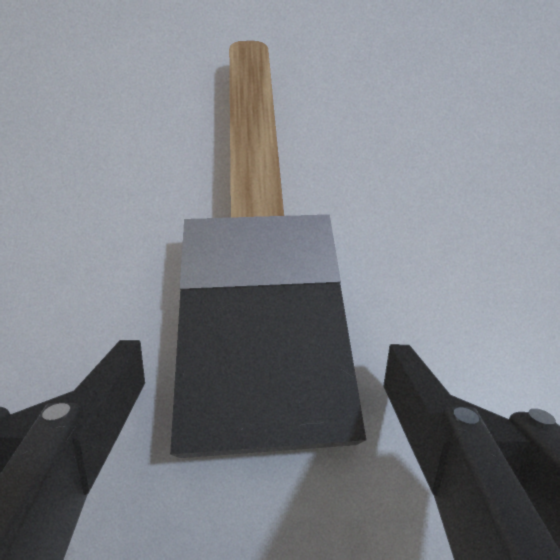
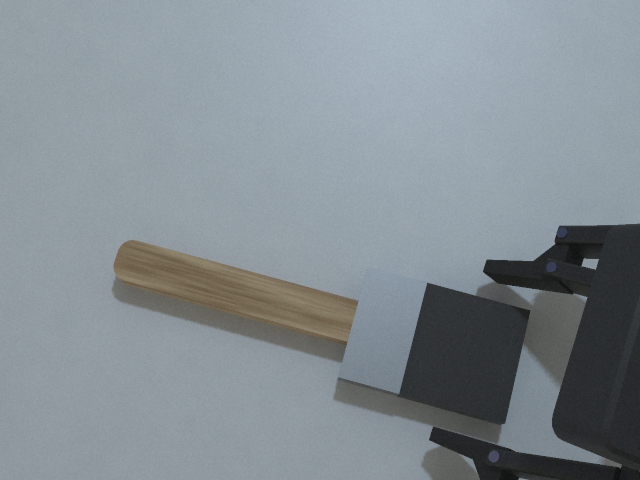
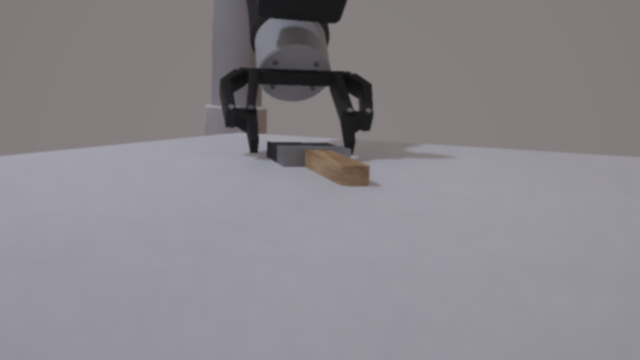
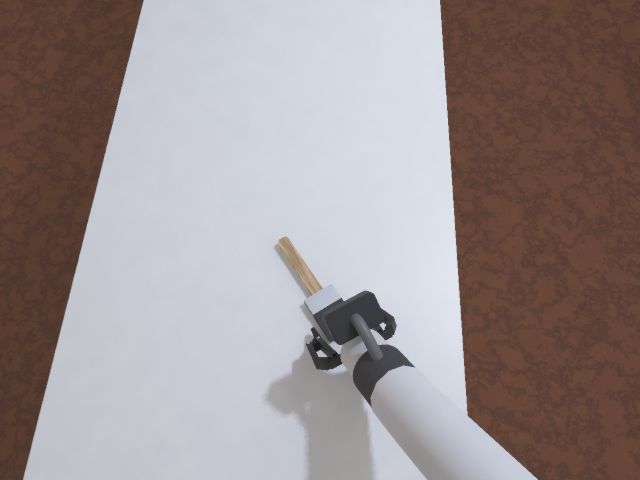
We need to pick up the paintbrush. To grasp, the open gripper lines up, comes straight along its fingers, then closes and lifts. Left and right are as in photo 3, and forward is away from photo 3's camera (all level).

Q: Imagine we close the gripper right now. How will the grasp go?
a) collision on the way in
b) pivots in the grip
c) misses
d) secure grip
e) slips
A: d
